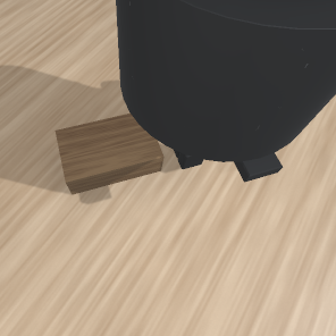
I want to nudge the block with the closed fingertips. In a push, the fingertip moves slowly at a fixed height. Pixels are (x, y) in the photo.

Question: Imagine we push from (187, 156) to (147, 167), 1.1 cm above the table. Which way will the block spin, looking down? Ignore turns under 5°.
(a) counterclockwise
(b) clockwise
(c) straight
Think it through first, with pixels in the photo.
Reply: In the photo, it goes mostly left.
The center of mass is at (109, 151).
The push's line passes below the center of mass.
Pushing left, below the center of mass, turns it clockwise.
Answer: b
